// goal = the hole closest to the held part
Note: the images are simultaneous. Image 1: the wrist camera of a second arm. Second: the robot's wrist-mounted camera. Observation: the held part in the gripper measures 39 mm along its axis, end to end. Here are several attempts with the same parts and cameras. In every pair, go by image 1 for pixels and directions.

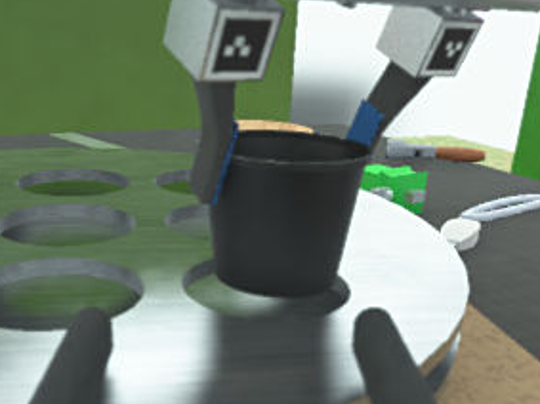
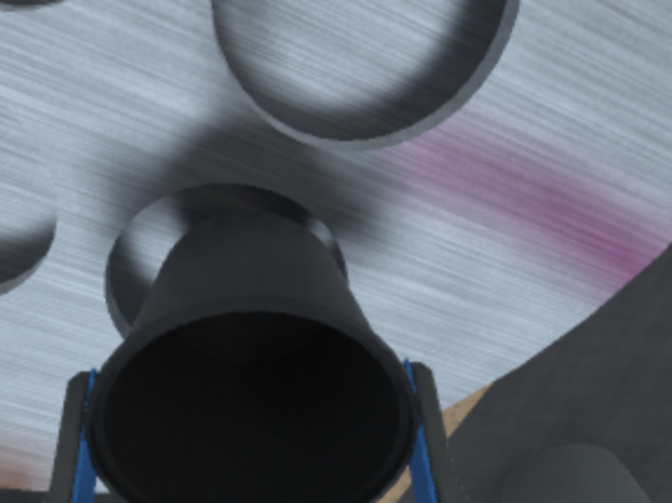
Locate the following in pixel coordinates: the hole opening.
(266, 283)
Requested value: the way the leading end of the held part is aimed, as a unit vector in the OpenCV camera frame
[-0.05, 0.93, 0.36]

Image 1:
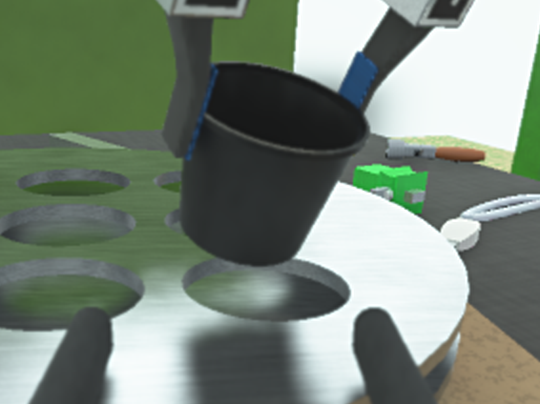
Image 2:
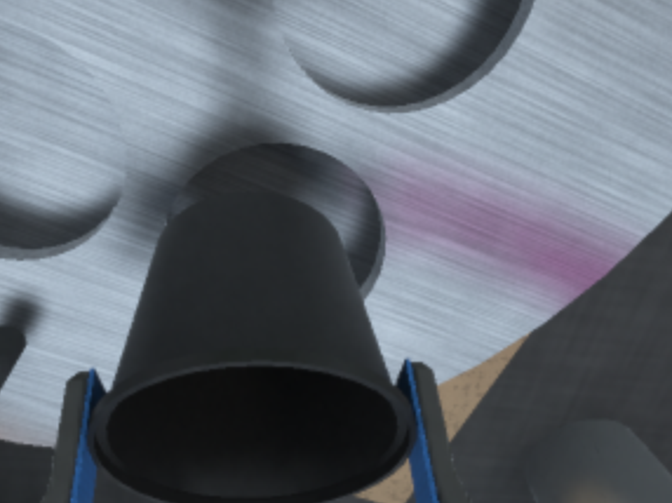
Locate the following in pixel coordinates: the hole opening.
(266, 283)
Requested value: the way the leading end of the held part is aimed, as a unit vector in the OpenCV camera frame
[-0.23, 0.77, 0.60]

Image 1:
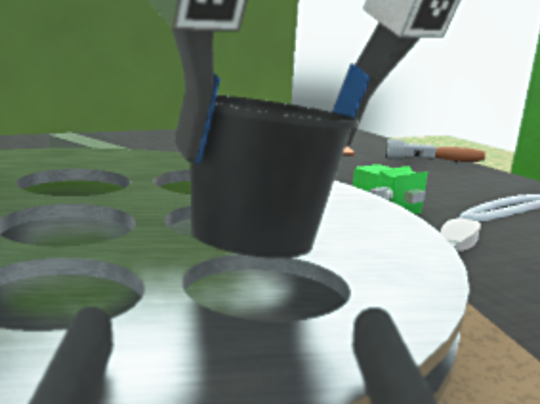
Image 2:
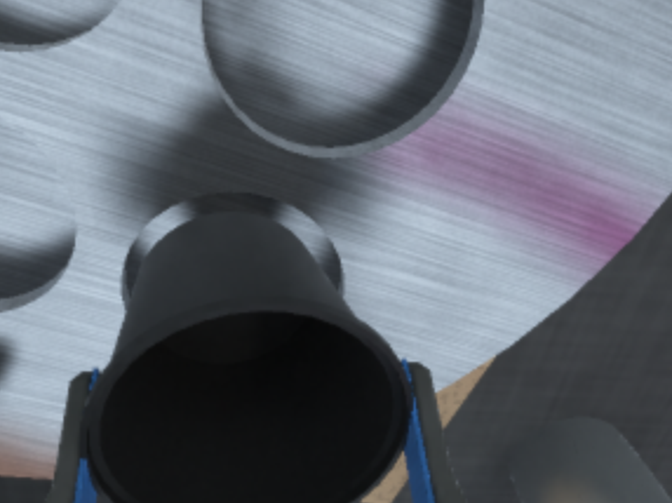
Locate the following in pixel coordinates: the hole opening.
(266, 283)
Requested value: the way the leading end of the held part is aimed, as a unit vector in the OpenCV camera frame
[-0.14, 0.94, 0.30]

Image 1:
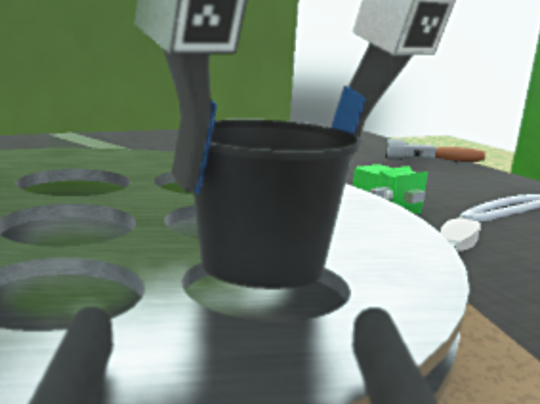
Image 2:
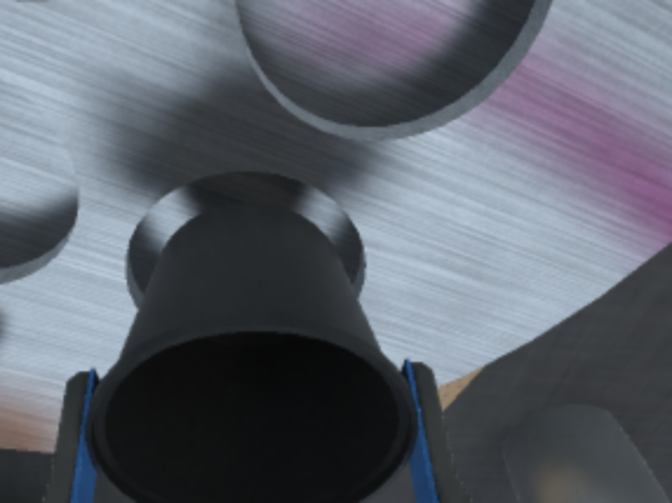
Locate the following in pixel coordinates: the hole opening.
(266, 283)
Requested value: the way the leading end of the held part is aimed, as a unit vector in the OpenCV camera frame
[-0.05, 0.93, 0.36]

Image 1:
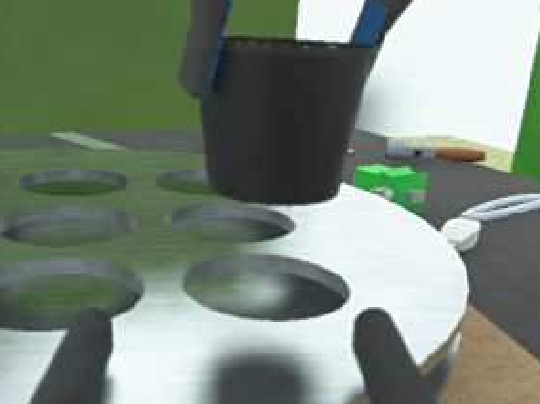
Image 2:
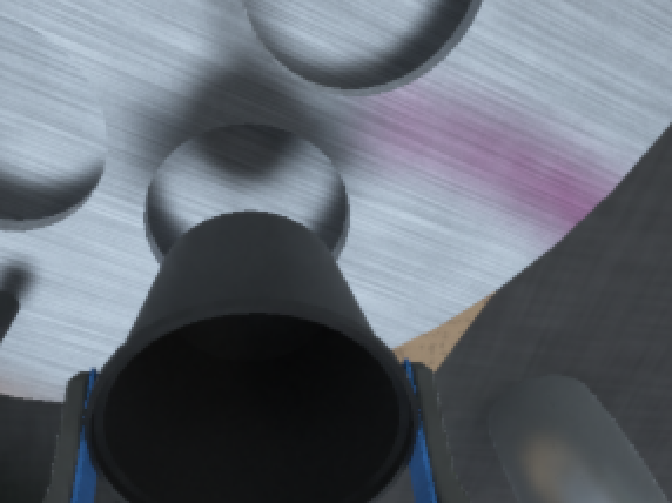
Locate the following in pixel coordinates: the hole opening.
(266, 283)
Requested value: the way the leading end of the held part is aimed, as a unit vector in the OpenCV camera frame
[-0.05, 0.93, 0.36]

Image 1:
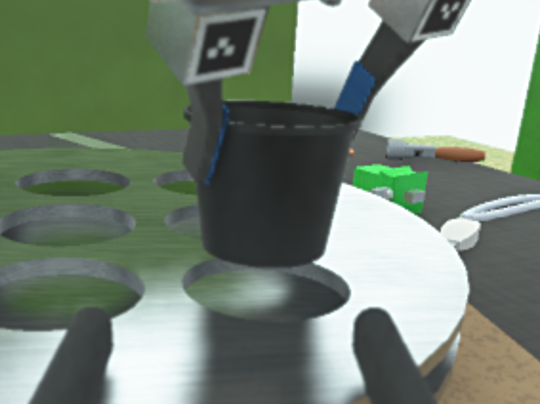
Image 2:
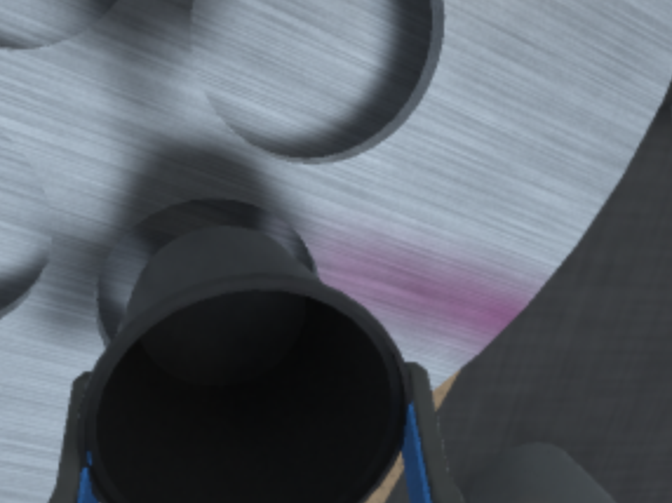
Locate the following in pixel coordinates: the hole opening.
(266, 283)
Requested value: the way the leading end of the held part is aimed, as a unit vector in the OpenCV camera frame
[-0.05, 0.93, 0.36]
